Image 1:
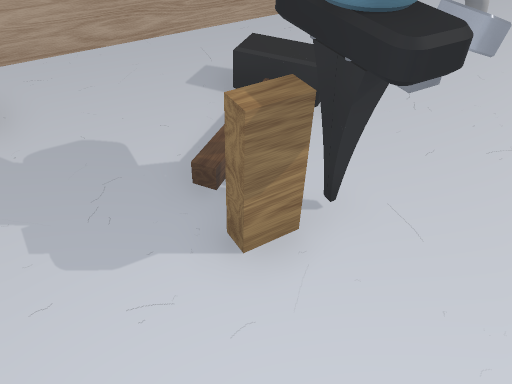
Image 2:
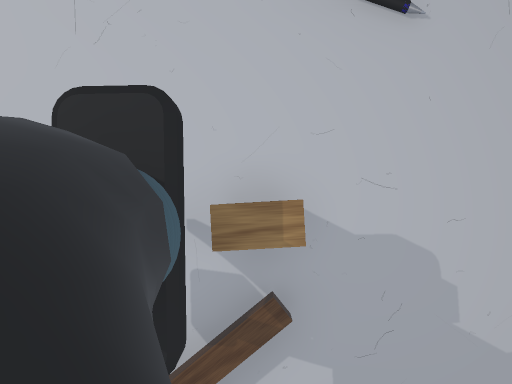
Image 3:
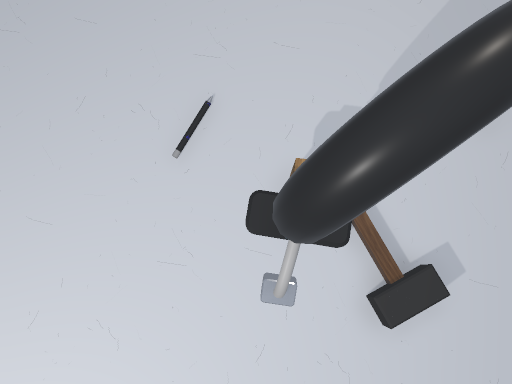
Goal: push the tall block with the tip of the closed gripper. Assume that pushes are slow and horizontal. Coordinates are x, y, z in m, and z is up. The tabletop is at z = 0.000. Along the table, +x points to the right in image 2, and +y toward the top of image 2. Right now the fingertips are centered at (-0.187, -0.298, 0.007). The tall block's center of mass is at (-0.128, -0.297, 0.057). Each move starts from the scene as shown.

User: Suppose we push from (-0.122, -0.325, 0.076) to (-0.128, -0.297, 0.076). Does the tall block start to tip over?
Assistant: Yes.

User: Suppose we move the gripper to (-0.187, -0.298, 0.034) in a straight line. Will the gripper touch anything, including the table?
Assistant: No
